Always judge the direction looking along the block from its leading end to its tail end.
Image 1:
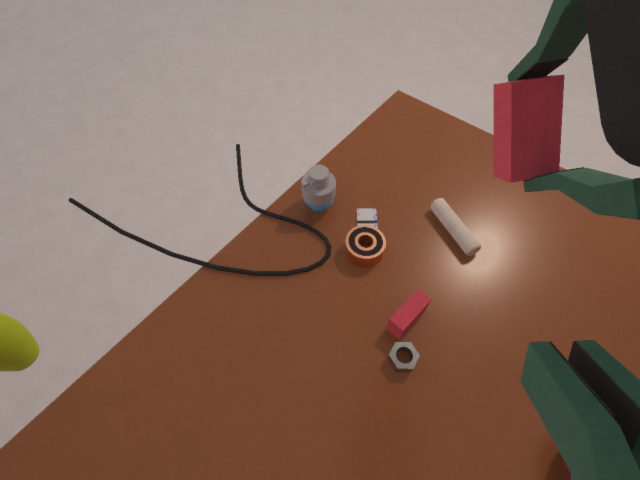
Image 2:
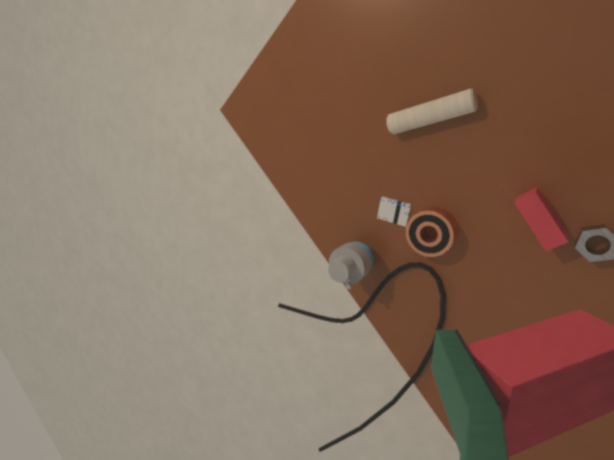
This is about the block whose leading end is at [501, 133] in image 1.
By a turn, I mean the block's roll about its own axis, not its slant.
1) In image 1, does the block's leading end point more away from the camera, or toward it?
Toward
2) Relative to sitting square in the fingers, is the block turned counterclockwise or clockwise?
Clockwise
